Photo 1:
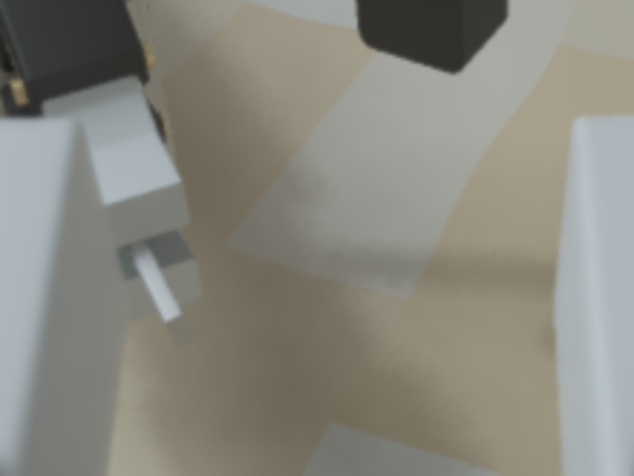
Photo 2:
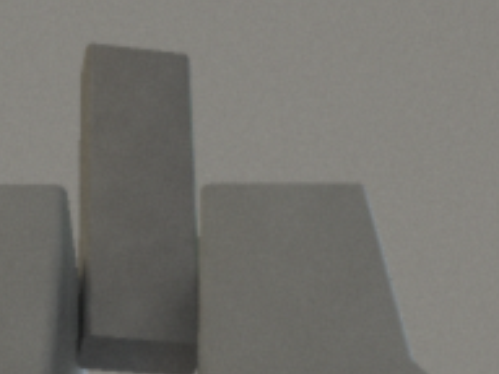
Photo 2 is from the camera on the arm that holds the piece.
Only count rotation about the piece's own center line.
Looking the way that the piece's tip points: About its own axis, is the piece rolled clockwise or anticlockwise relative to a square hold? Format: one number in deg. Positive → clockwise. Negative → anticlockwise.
12
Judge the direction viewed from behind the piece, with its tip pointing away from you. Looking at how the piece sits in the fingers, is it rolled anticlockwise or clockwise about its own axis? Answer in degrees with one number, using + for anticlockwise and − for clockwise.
-12
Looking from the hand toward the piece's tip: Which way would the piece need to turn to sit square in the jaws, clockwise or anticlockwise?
anticlockwise
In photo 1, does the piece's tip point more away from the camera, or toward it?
toward
